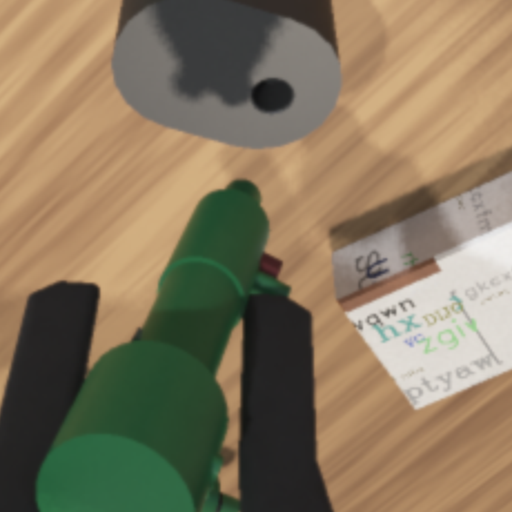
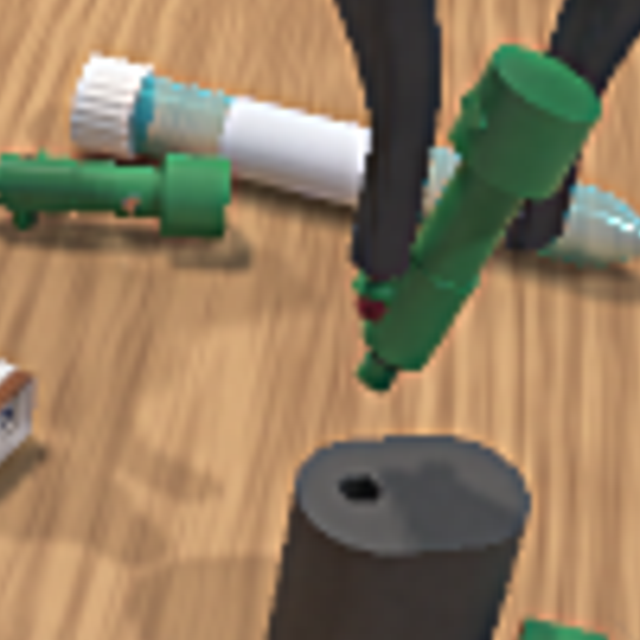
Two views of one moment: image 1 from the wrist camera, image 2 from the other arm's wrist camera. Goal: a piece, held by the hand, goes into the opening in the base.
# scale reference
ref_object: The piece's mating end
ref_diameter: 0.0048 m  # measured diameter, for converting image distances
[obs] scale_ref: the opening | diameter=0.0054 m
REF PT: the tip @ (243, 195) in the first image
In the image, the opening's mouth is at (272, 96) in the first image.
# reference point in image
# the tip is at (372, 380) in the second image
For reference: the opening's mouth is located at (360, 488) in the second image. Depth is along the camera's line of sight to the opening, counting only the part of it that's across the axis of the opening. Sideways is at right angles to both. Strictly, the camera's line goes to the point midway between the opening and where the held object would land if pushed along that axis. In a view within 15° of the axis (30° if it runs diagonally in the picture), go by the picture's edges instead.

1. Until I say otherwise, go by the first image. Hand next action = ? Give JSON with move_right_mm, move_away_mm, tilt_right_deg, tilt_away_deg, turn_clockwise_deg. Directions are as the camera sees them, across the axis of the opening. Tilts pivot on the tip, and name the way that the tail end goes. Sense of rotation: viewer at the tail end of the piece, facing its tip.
{"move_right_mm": 4.0, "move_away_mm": -5.6, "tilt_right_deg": 14, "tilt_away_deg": 11, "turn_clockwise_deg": 0}
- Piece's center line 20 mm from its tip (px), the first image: (198, 303)
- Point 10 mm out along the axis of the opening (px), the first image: (274, 149)
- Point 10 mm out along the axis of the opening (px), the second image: (373, 425)
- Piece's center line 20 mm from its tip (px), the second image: (446, 256)
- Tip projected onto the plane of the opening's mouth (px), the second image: (358, 452)
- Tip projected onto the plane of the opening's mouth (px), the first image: (242, 131)
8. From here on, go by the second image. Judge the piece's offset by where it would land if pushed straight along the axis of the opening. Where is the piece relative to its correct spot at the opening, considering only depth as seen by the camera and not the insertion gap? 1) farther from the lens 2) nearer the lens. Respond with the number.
1
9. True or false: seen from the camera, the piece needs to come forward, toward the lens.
True
